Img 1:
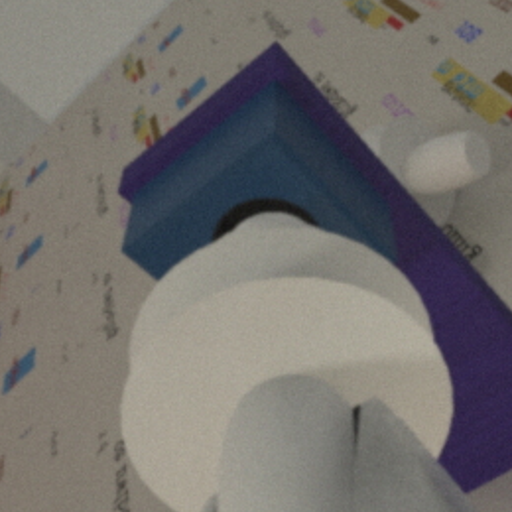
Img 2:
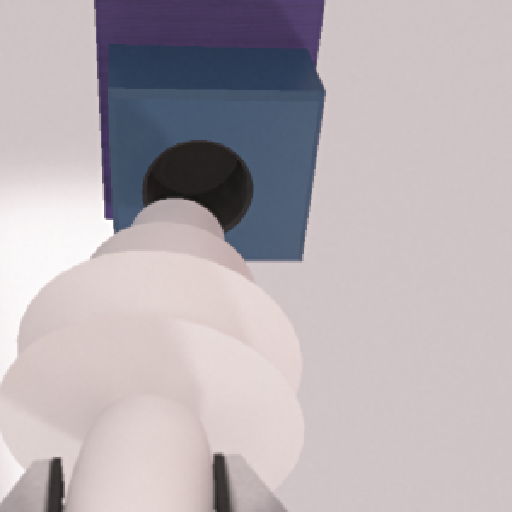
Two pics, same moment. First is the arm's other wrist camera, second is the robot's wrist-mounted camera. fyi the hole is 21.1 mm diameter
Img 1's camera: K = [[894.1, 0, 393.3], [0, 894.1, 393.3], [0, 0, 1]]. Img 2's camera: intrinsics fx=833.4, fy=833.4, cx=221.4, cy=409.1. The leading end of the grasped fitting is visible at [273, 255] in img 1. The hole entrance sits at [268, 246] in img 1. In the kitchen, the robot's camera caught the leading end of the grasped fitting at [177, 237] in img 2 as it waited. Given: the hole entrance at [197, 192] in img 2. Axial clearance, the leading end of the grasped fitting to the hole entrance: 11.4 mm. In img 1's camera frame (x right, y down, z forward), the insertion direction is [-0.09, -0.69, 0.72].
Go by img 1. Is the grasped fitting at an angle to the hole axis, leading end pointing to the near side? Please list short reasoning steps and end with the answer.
Leading end at [273, 255]
50 mm back along its center line: [290, 412]
If it were straight, that would be at [271, 445]
The difference has a component of 30.6 px to the near side
At about 4.71 px/mm, that's 30.6 / 4.71 = 6.5 mm
Its tail end leans asin(6.5 / 50) = 7° that way, so its leading end points to the far side
=> no
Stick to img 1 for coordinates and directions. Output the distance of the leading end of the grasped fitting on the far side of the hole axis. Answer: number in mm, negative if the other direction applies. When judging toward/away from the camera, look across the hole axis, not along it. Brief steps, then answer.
Img 1: leading end at [273, 255], hole at [268, 246]
Img 2: leading end at [177, 237], hole at [197, 192]
Let g be the gap along the axis, d the offset away from img 1's camera, and s the offset to the right in img 1
s ≈ 1.0 mm
In img 1 it looks 1.6 mm out along the axis: 0.56 g + 0.83 d = 1.6
In img 2 it looks 8.0 mm out along the axis: 0.49 g - 0.54 d - 0.69 s = 8.0
Solving: g = 11.4 mm, d = -5.8 mm
=> -5.8
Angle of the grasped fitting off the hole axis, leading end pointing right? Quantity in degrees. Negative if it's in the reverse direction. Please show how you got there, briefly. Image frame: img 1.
Leading end at [273, 255]
50 mm back along its center line: [290, 412]
If it were straight, that would be at [271, 445]
The difference has a component of 18.7 px right
At about 6.77 px/mm, that's 18.7 / 6.77 = 2.8 mm
Its tail end leans asin(2.8 / 50) = 3° that way, so its leading end points left
=> -3
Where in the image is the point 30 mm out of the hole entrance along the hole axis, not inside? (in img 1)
[266, 340]
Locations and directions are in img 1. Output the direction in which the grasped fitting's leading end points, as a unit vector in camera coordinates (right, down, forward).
[-0.16, -0.59, 0.80]
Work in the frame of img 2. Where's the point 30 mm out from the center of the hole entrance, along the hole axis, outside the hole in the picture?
[209, 275]
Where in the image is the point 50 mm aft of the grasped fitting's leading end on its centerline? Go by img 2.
[152, 421]
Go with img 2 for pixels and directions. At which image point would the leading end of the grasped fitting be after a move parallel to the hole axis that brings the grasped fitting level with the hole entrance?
[174, 207]
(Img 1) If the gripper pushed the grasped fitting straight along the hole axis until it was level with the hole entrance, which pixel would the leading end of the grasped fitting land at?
[274, 222]
